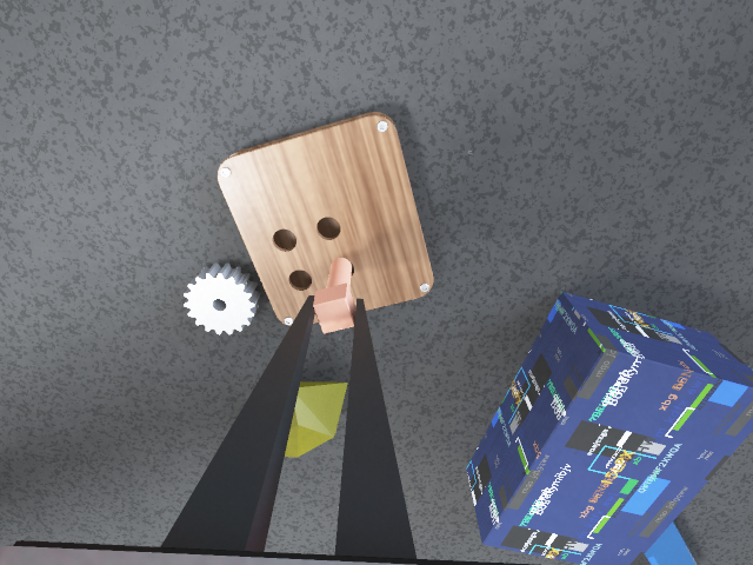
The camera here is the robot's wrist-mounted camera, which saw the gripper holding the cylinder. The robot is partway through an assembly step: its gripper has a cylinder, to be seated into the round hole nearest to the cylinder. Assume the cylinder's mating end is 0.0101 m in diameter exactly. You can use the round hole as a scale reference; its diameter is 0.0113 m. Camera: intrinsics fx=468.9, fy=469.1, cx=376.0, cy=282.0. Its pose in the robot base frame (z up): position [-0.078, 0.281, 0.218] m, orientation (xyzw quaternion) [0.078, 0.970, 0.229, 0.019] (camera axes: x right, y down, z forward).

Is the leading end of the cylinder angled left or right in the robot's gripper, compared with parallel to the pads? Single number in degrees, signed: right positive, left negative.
-1
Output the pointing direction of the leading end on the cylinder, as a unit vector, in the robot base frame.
[0.01, -0.01, -1.00]
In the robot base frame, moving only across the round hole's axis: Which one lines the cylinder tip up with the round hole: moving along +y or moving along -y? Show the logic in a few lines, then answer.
Move right ≈ 0.8 mm, along [-0.94, 0.33, 0.00]
Move to the far side ≈ 1.8 mm, along [0.33, 0.94, 0.00]
y: 0.8 × 0.33 + 1.8 × 0.94 = 2.0 mm
Answer: +y
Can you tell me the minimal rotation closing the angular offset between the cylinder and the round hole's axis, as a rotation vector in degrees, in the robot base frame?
[0, 0, 0]
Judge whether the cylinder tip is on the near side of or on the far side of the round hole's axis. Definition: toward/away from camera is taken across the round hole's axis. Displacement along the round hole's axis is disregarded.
Near side
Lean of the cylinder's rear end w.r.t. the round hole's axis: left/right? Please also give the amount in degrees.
Right, 1°
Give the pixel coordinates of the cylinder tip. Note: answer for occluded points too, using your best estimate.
(341, 266)
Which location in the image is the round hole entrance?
(342, 269)
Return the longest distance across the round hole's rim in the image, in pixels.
23 px
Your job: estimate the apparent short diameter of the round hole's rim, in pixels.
21 px
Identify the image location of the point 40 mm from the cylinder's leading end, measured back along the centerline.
(335, 307)
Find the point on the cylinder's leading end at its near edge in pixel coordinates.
(342, 259)
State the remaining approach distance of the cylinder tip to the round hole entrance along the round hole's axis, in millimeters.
0.2 mm
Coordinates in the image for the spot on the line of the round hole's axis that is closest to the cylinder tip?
(342, 269)
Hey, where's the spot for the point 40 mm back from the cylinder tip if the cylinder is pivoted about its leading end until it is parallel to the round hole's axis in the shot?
(334, 307)
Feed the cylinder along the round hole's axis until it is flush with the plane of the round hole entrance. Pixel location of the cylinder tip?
(341, 265)
